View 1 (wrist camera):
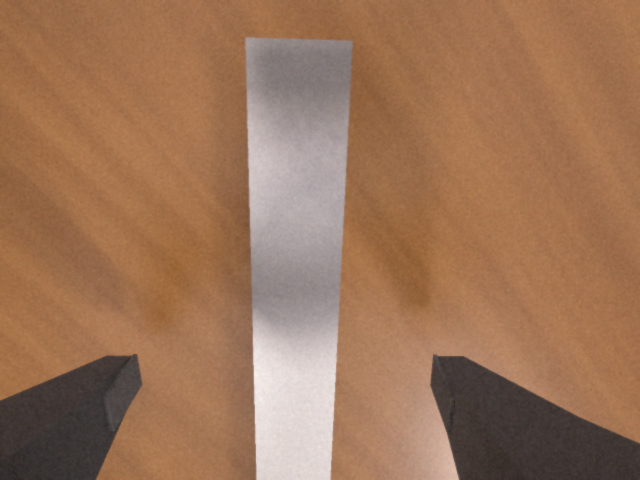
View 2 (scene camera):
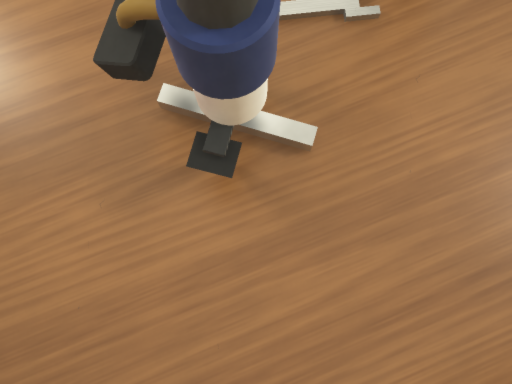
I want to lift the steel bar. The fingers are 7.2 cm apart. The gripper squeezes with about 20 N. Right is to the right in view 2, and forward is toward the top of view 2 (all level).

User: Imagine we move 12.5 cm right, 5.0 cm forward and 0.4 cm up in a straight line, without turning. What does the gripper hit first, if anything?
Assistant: The steel bar
